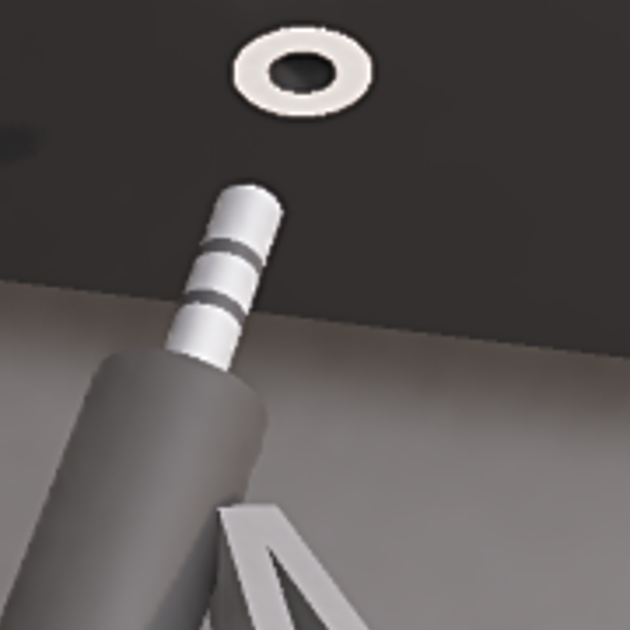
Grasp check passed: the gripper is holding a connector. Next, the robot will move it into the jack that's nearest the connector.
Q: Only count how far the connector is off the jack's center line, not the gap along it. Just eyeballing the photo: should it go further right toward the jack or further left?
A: It should go further right.
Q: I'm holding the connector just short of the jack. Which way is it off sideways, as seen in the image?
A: Left.
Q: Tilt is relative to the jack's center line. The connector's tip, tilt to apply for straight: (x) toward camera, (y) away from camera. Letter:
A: x
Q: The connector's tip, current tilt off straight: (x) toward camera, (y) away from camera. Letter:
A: y
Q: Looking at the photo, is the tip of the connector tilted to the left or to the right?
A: To the right.
